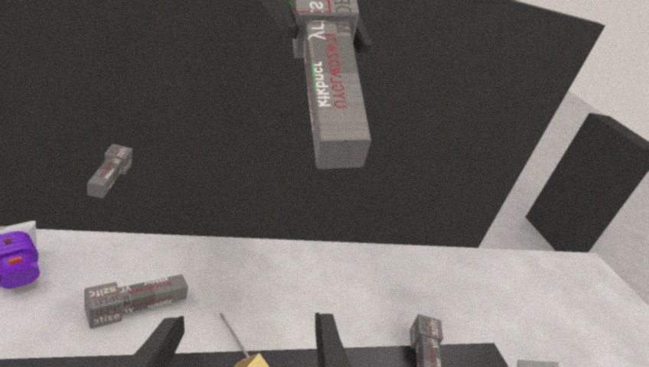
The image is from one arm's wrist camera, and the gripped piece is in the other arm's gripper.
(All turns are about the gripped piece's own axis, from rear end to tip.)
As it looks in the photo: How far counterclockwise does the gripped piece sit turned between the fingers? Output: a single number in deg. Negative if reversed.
16

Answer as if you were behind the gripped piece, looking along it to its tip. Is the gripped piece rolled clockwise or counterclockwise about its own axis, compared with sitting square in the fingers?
clockwise
